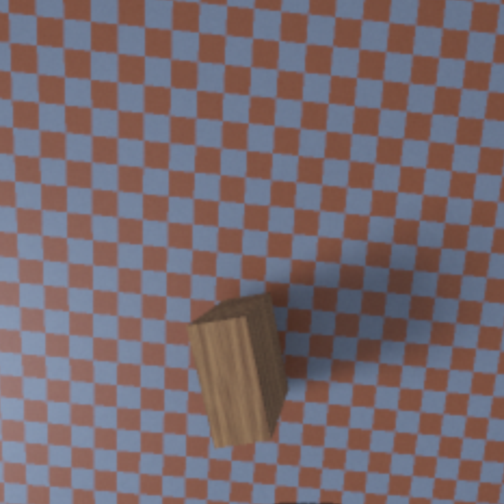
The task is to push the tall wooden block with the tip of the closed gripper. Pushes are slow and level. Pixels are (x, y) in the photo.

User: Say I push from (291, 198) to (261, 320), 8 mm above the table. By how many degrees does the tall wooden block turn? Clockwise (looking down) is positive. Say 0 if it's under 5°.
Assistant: 0
